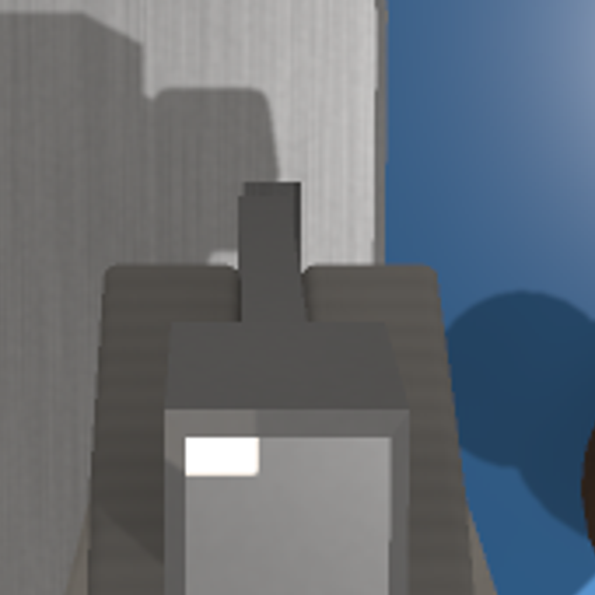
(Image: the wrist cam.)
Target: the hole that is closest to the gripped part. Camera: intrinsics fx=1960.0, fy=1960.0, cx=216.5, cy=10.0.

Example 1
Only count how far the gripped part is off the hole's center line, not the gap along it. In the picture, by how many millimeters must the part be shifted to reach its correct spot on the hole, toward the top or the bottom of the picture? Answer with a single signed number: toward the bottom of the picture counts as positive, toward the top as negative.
+2 mm
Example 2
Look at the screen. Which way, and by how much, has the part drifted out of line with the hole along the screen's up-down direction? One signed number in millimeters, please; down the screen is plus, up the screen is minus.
-2 mm
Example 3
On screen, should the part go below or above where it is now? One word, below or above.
below
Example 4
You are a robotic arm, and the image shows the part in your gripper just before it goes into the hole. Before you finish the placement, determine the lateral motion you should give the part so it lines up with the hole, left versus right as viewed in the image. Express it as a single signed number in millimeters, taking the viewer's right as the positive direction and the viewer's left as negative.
+1 mm
